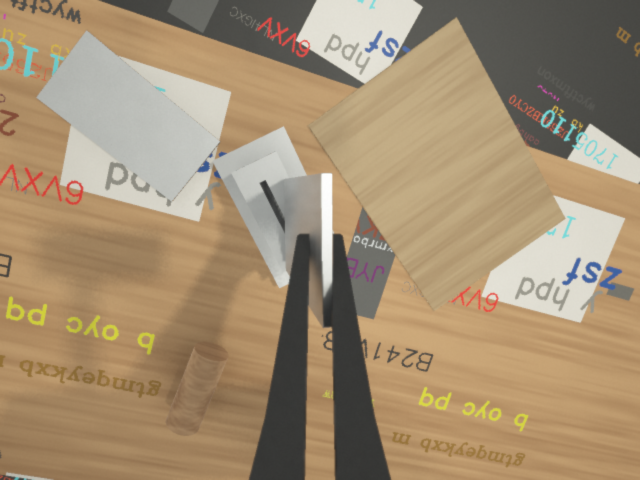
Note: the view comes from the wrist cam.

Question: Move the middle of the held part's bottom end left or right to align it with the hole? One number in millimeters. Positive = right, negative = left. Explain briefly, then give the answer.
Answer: Leading end at (287, 225), hole at (283, 222)
Gap along the axis ≈ 3.6 mm
Pushed straight in, it lands at (287, 223)
Its miss has a component of 4.5 px right
Scale that way ≈ 2.14 px/mm
Offset = 4.5 / 2.14 = 2.1 mm
So: -2.1
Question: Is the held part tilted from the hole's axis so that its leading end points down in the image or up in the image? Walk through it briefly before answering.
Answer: Leading end at (287, 225)
50 mm back along its center line: (306, 238)
If it were straight, that would be at (293, 250)
The difference has a component of 11.6 px up in the image
At about 2.84 px/mm, that's 11.6 / 2.84 = 4.1 mm
Its back end leans asin(4.1 / 50) = 5° that way, so its leading end points down in the image
So: Down
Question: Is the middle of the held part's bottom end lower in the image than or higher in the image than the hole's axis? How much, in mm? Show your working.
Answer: Leading end at (287, 225), hole at (283, 222)
Gap along the axis ≈ 3.6 mm
Pushed straight in, it lands at (287, 223)
Its miss has a component of 1.3 px down in the image
Scale that way ≈ 2.11 px/mm
Offset = 1.3 / 2.11 = 0.6 mm
So: 0.6 mm lower
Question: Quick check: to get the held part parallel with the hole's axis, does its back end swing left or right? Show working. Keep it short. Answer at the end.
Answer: Leading end at (287, 225)
50 mm back along its center line: (306, 238)
If it were straight, that would be at (293, 250)
The difference has a component of 13.5 px right
At about 2.91 px/mm, that's 13.5 / 2.91 = 4.6 mm
Its back end leans asin(4.6 / 50) = 5° that way, so its leading end points left
So: Left
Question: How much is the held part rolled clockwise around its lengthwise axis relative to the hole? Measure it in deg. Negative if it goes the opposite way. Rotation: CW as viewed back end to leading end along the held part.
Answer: 25
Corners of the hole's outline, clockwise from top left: (259, 182), (265, 179), (305, 260), (299, 263)
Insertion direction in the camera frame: [-0.11, -0.21, 0.97]
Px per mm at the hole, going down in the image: 2.1
